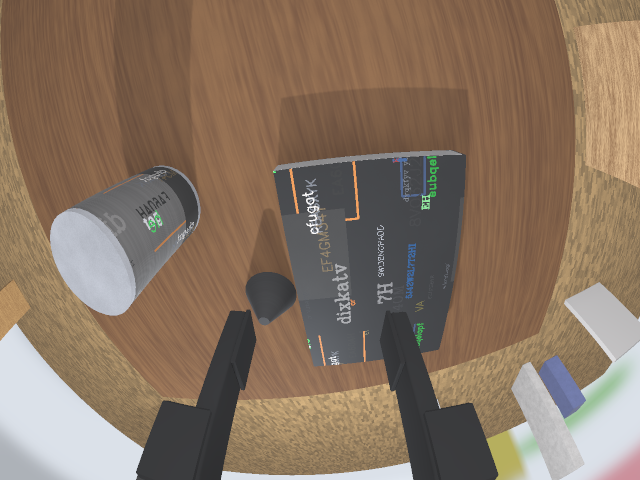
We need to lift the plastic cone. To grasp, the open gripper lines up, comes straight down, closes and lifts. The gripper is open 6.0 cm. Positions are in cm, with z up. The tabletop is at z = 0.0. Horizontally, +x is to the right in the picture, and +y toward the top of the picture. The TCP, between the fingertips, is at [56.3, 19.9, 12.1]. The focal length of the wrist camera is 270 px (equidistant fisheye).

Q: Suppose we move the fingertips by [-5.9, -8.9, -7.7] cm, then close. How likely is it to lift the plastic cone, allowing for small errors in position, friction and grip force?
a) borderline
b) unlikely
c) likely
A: b

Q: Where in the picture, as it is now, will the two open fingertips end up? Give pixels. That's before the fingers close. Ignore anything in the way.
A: [222, 332] and [286, 336]

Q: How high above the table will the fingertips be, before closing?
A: 4.4 cm

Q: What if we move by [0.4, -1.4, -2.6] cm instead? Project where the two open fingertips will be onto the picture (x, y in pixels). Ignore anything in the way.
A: [272, 311] and [377, 312]

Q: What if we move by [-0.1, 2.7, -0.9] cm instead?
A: [247, 266] and [383, 267]

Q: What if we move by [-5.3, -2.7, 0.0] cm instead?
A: [174, 350] and [275, 361]

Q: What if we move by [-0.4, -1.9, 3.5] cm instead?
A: [237, 407] and [378, 410]
